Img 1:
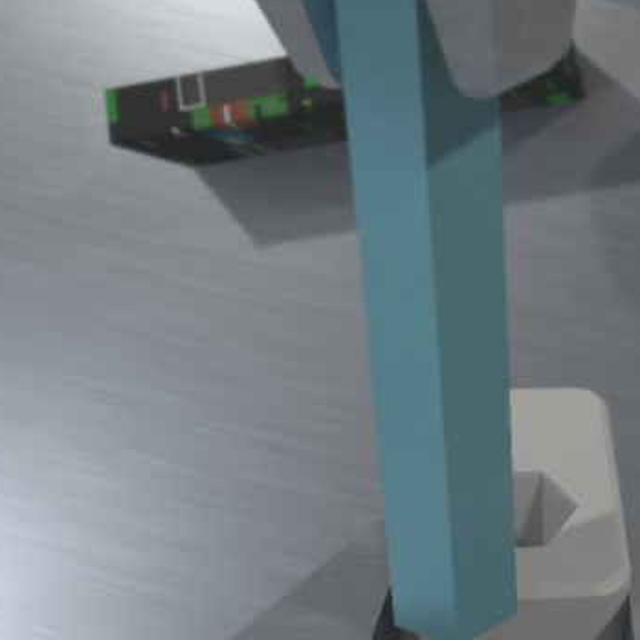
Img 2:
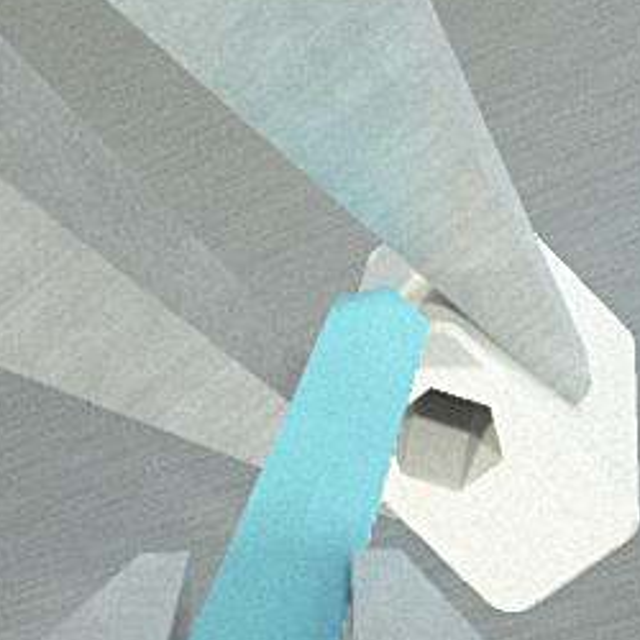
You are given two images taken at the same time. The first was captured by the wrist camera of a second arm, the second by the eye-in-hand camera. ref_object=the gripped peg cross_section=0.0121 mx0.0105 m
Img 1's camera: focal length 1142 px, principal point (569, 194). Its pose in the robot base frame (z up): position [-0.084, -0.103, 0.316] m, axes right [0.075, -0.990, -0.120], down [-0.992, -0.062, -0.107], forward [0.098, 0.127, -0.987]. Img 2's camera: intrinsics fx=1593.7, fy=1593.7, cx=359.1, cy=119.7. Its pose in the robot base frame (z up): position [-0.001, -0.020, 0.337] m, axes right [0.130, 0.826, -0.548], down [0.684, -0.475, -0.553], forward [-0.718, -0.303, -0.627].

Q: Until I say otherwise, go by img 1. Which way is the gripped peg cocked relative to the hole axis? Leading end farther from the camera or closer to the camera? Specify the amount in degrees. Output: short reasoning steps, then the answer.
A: Leading end at (455, 594)
50 mm back along its center line: (420, 49)
If it were straight, that would be at (434, 41)
The difference has a component of 7.0 px closer to the camera
At about 3.74 px/mm, that's 7.0 / 3.74 = 1.9 mm
Its rear end leans asin(1.9 / 50) = 2° that way, so its leading end points farther from the camera
Final answer: Farther, 2°

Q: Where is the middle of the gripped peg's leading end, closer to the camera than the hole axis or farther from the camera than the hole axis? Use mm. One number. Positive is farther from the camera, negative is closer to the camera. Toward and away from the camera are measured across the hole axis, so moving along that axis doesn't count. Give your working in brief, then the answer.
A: Img 1: leading end at (455, 594), hole at (509, 507)
Img 2: leading end at (376, 334), hole at (445, 440)
Let g be the gap along the axis, d the offset away from img 1's camera, and s the offset to the right in img 1
s ≈ -5.3 mm
In img 1 it looks -7.2 mm out along the axis: 0.79 g + 0.61 d + 0.02 s = -7.2
In img 2 it looks -9.4 mm across the axis (right is positive): 0.81 d - 0.58 s = -9.4
Solving: g = 2.9 mm, d = -15.4 mm
Final answer: -15.4

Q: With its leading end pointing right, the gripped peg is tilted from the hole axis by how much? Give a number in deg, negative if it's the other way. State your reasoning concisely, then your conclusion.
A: Leading end at (455, 594)
50 mm back along its center line: (420, 49)
If it were straight, that would be at (434, 41)
The difference has a component of 13.7 px left
At about 14.24 px/mm, that's 13.7 / 14.24 = 1.0 mm
Its rear end leans asin(1.0 / 50) = 1° that way, so its leading end points right
Final answer: 1

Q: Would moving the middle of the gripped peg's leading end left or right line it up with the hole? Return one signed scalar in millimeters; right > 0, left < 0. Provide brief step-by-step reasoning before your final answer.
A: Leading end at (455, 594), hole at (509, 507)
Gap along the axis ≈ 2.9 mm
Pushed straight in, it lands at (456, 620)
Its miss has a component of 56.0 px left
Scale that way ≈ 10.49 px/mm
Offset = 56.0 / 10.49 = 5.3 mm
Final answer: 5.3
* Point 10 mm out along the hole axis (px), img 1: (508, 424)
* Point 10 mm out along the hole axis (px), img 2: (436, 489)
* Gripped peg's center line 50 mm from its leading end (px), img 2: (283, 601)
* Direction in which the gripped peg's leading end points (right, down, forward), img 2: [0.16, -0.30, 0.94]
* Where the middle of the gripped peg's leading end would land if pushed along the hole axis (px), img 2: (380, 321)
